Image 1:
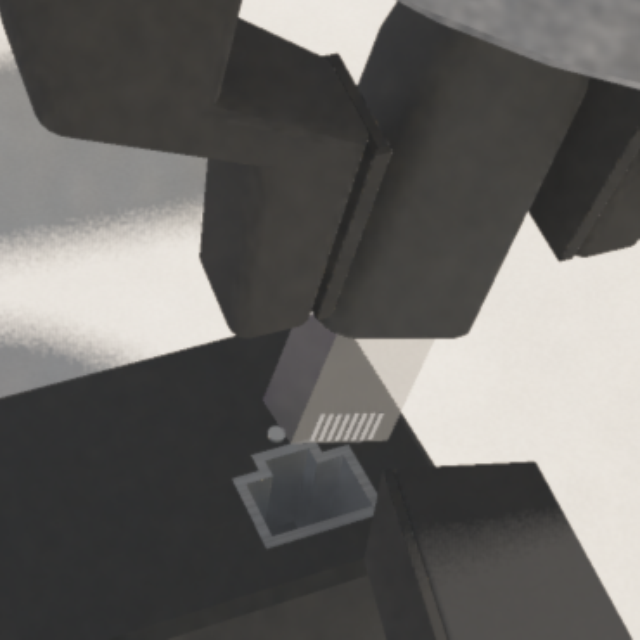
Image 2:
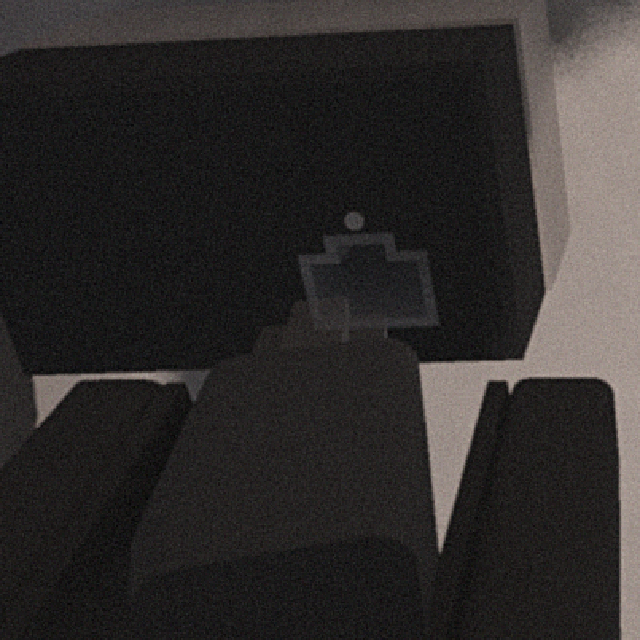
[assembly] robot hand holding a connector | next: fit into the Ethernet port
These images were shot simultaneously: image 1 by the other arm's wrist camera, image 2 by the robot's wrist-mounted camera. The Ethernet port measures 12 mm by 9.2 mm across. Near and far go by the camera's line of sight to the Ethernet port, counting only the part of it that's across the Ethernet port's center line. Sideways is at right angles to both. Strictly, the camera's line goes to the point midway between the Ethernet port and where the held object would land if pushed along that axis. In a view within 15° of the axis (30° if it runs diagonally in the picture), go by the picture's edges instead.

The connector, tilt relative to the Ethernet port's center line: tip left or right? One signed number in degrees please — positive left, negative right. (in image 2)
+8
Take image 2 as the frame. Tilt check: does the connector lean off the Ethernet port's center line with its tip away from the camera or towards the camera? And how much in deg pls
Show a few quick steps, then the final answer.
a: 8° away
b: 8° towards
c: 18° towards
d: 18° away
Tip at (328, 351)
30 mm back along its center line: (307, 489)
If it were straight, that would be at (186, 559)
The difference has a component of 100.4 px towards the camera
At about 10.64 px/mm, that's 100.4 / 10.64 = 9.4 mm
Its rear end leans asin(9.4 / 30) = 18° that way, so its tip points away from the camera
=> d
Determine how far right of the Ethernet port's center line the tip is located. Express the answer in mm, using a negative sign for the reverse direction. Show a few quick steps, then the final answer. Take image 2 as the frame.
Tip at (328, 351), Ethernet port at (369, 290)
Gap along the axis ≈ 13.3 mm
Pushed straight in, it lands at (369, 290)
Its miss has a component of 0.0 px left
Scale that way ≈ 9.22 px/mm
Offset = 0.0 / 9.22 = 0.0 mm
=> 0.0
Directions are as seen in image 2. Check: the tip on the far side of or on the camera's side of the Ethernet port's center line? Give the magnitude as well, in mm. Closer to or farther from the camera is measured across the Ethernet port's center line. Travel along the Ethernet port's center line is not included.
0.0 mm
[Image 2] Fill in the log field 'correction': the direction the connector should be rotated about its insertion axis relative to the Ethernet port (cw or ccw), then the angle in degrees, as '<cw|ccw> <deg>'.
ccw 2
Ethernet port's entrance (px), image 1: (308, 495)
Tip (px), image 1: (324, 422)
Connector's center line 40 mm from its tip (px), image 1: (475, 75)
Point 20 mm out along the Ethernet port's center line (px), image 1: (332, 381)
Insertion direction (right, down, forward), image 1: [0.00, 0.71, 0.70]
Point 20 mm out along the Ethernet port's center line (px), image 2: (303, 387)
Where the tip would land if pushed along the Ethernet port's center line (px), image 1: (308, 495)
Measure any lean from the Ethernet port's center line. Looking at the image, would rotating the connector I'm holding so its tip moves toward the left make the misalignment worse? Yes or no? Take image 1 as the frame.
Yes
